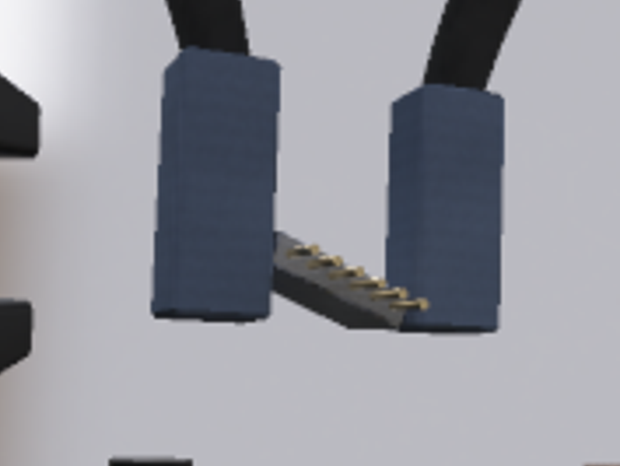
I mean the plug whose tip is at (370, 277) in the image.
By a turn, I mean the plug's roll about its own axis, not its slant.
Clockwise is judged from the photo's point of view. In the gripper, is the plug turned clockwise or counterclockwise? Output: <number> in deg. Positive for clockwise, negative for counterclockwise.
21
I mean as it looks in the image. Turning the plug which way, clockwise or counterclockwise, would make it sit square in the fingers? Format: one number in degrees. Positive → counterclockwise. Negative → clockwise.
21
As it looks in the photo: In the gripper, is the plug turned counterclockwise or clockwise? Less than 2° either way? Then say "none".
Clockwise
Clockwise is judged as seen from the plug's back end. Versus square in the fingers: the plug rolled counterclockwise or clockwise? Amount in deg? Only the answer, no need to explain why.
21° counterclockwise
